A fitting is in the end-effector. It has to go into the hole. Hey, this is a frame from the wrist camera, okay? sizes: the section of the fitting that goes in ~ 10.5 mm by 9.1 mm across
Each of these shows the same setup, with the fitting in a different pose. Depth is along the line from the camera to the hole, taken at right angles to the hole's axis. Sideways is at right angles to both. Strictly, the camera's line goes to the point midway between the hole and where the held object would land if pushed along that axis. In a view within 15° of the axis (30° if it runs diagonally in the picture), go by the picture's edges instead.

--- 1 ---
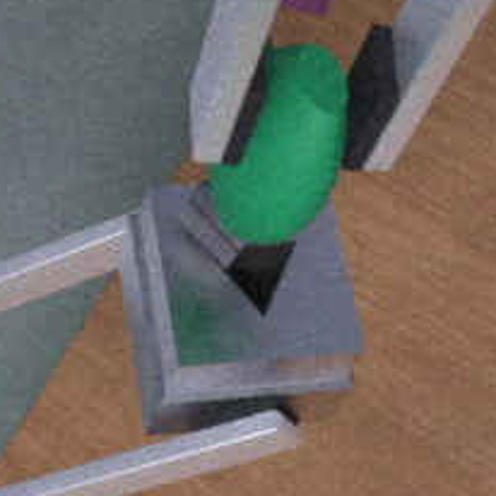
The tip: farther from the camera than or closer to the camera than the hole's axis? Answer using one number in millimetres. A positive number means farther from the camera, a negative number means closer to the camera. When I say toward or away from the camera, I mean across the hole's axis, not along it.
+2
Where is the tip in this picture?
(215, 233)
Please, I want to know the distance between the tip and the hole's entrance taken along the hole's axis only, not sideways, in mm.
1

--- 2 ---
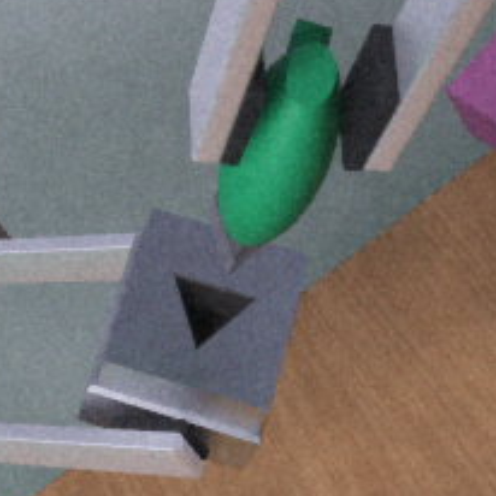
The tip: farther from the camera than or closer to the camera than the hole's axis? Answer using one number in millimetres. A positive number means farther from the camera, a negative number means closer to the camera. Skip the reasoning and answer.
0
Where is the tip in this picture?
(236, 243)
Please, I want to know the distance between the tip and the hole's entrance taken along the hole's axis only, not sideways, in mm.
19

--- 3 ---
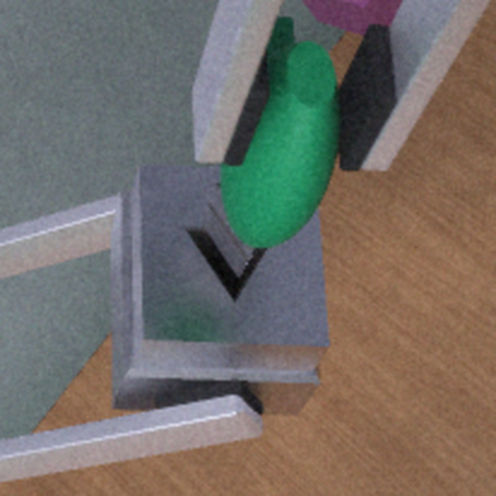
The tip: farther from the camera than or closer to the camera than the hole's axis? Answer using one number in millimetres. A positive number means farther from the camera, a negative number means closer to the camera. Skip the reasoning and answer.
0
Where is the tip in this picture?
(236, 243)
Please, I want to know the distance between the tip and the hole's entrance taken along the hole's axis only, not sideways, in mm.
3

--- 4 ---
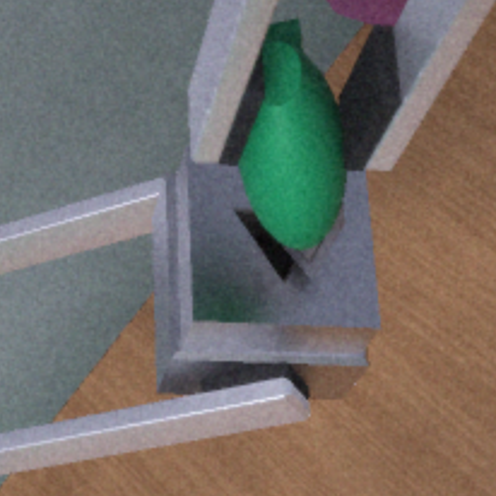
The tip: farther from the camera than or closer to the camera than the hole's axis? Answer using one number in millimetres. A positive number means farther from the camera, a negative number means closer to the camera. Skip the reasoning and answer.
-1
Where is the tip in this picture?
(310, 247)
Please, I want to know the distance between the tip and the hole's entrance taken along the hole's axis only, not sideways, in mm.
2

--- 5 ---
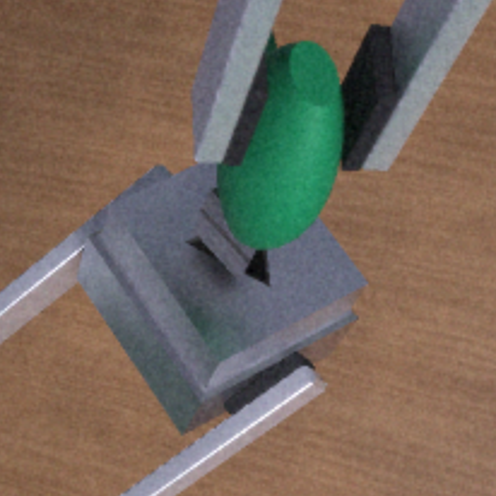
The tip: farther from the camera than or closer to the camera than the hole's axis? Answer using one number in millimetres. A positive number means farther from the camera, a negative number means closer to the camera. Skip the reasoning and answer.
-3
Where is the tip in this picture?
(230, 246)
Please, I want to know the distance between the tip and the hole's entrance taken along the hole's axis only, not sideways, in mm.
2

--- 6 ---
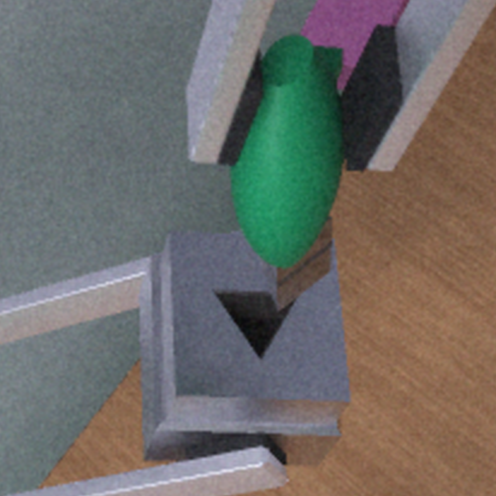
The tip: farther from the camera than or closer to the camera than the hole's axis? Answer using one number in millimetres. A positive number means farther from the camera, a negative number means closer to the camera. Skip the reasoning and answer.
-4
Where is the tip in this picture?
(288, 282)
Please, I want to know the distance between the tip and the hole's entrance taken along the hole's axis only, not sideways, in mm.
17

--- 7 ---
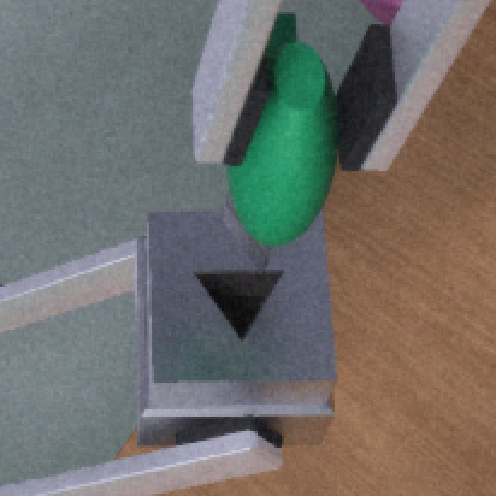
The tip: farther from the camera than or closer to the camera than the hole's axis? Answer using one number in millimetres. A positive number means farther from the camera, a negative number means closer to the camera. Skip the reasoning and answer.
+4
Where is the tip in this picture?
(259, 239)
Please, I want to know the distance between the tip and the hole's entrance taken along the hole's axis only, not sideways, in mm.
10
